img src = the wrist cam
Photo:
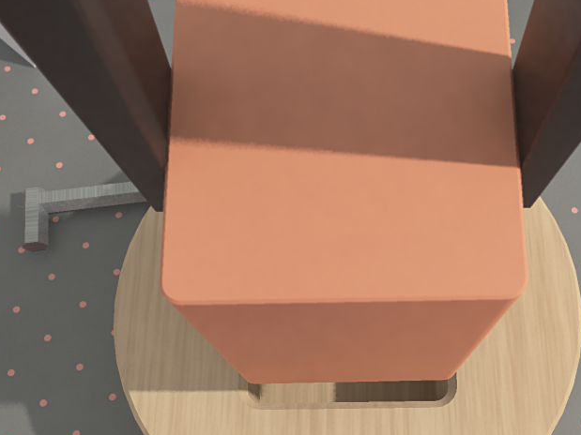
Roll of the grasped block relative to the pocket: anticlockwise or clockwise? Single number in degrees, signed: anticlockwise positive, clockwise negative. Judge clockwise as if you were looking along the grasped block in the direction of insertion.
0

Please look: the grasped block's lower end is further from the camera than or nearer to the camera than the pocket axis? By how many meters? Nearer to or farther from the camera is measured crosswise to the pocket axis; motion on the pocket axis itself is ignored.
nearer, 0.0002 m

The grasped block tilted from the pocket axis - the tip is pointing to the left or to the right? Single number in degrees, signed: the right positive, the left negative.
0

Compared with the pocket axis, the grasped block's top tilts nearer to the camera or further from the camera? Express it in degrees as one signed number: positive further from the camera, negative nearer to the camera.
-7

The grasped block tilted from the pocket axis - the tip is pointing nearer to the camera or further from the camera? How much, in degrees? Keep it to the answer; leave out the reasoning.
further, 7°
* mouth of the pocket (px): (348, 304)
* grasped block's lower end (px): (348, 278)
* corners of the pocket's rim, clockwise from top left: (254, 216), (440, 216), (449, 399), (246, 401)
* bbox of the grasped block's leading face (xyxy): [242, 180, 456, 384]
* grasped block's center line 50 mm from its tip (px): (346, 208)
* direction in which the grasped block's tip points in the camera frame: [-0.04, 0.29, 0.96]
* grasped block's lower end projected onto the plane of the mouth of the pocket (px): (348, 305)
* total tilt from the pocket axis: 7°
